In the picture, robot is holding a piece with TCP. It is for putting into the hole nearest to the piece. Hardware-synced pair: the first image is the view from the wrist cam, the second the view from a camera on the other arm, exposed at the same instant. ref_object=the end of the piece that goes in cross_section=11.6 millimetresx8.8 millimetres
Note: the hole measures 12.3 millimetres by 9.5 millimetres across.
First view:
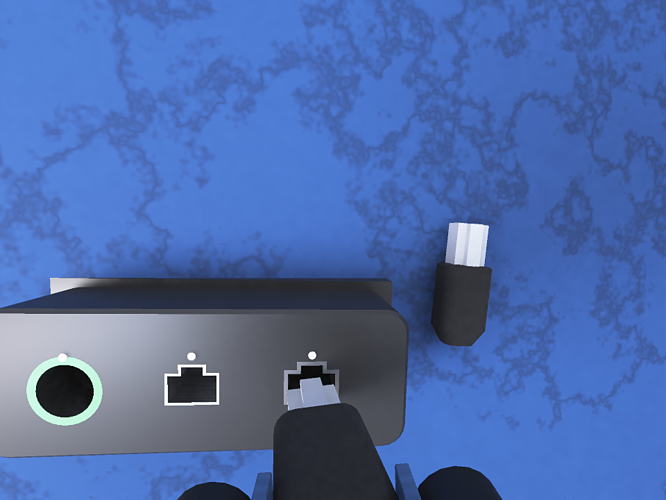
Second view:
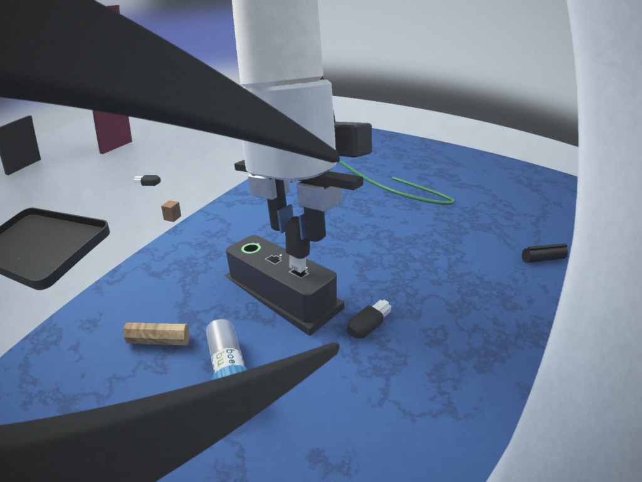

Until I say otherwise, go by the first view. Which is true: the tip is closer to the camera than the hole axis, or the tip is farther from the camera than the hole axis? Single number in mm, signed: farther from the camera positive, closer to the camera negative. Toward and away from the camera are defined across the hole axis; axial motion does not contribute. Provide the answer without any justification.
+1

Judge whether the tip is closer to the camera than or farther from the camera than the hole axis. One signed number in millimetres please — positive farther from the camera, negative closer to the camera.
+1

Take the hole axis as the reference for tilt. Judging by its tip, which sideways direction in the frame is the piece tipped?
Left
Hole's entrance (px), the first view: [311, 387]
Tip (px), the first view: [311, 399]
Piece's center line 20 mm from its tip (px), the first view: [322, 451]
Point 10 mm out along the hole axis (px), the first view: [312, 407]
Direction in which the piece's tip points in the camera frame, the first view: [-0.16, -0.07, 0.98]
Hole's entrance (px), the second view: [298, 272]
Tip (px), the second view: [297, 268]
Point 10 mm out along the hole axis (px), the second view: [298, 262]
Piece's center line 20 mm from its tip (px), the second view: [297, 247]
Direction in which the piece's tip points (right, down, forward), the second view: [-0.04, 0.85, 0.53]
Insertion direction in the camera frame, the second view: [0.02, 0.87, 0.50]
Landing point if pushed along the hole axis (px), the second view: [297, 273]
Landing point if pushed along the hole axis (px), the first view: [310, 390]

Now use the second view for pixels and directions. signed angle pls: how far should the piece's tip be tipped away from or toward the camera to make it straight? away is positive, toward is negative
-3°

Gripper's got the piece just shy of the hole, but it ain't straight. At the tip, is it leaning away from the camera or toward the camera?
Away

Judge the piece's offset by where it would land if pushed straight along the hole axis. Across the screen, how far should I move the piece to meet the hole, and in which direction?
1 mm to the right

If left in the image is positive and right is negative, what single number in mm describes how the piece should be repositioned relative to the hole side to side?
-1 mm
